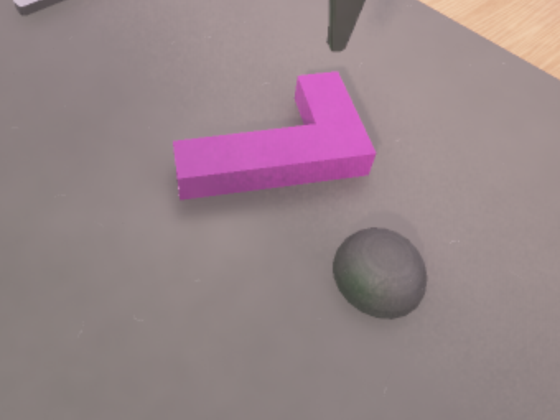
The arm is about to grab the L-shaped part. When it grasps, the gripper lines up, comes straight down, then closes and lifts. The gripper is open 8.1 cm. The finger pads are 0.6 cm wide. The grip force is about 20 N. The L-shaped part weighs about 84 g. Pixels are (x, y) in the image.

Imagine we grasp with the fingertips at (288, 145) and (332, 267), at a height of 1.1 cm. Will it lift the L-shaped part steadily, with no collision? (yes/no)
no
